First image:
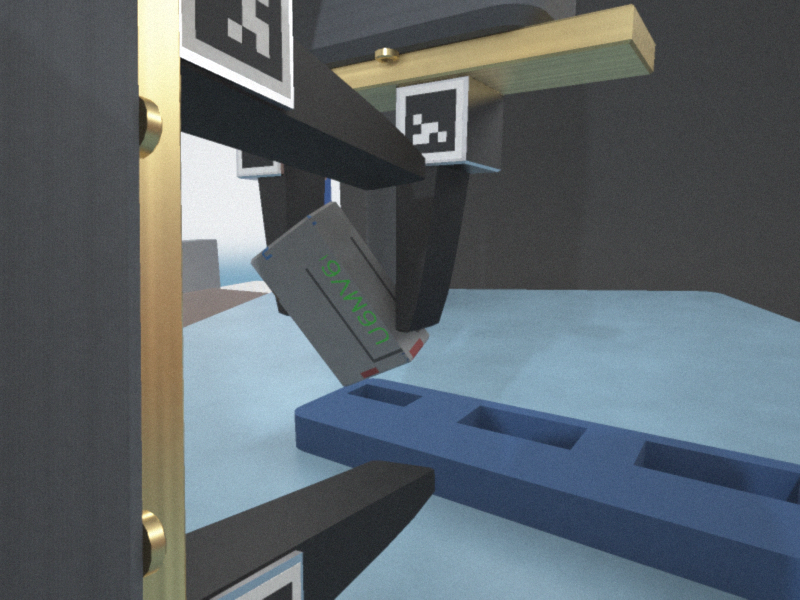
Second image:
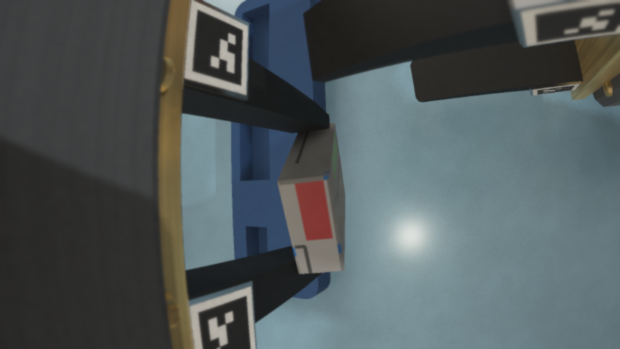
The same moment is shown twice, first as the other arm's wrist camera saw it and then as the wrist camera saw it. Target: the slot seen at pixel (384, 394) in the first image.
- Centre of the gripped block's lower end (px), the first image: [386, 363]
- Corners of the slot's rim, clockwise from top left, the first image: [346, 393], [367, 384], [423, 396], [404, 407]
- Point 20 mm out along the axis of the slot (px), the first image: [383, 344]
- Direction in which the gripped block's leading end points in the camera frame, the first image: [0.57, 0.80, 0.17]
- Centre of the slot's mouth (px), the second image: [257, 253]
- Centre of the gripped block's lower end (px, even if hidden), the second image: [323, 161]
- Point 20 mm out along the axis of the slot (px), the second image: [229, 261]
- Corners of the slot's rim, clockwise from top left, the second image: [245, 226], [266, 227], [269, 282], [248, 278]
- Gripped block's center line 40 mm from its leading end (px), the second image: [313, 229]
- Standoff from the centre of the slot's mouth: 3.3 cm
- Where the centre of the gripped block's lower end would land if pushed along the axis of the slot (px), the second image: [359, 165]
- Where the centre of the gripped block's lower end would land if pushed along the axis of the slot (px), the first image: [389, 483]
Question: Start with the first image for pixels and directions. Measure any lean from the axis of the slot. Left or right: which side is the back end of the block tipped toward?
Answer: Left
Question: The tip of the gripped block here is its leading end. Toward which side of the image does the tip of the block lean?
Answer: Right
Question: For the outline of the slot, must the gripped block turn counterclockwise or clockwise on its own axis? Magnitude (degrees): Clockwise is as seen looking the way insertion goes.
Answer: 0.0 degrees
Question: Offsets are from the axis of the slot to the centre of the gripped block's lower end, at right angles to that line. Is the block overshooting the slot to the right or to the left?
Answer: right
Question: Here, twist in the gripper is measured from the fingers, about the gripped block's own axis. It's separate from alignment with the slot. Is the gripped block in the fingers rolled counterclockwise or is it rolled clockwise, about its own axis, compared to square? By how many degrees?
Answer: Counterclockwise, 5.2 degrees
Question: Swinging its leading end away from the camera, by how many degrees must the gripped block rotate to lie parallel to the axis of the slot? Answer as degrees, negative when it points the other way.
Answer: -1.2
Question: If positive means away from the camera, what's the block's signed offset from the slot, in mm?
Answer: -68 mm
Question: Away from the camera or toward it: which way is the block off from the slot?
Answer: toward
